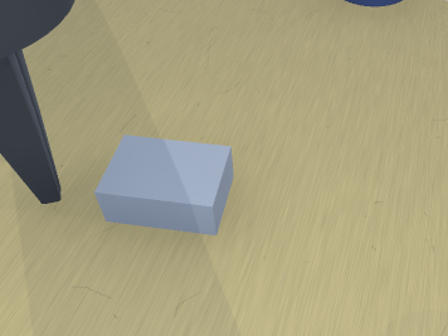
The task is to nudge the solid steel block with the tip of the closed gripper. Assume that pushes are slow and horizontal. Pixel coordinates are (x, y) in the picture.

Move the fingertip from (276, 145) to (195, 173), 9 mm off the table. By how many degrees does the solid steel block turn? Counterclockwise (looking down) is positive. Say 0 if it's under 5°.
0
